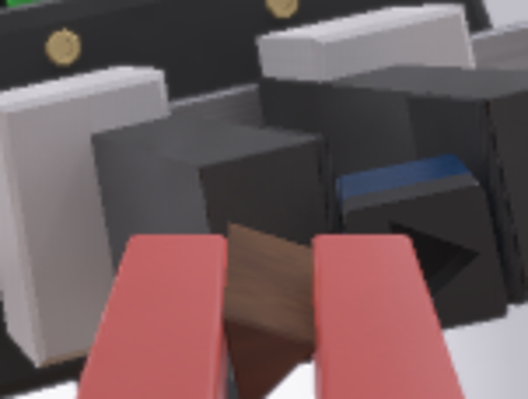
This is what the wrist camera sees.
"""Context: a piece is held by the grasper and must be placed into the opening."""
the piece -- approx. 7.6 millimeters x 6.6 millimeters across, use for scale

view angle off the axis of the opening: 11°
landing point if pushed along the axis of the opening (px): [265, 237]
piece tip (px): [264, 260]

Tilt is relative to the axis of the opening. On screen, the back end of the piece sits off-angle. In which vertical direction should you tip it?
Up

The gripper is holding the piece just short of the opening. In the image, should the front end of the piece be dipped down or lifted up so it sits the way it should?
down
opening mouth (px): [425, 264]
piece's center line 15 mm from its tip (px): [263, 309]

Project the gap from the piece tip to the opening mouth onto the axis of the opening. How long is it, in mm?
Can't tell exactly when looking along the axis: roughly 10 to 29 mm. A side view would settle it.

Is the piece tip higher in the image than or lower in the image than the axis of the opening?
higher
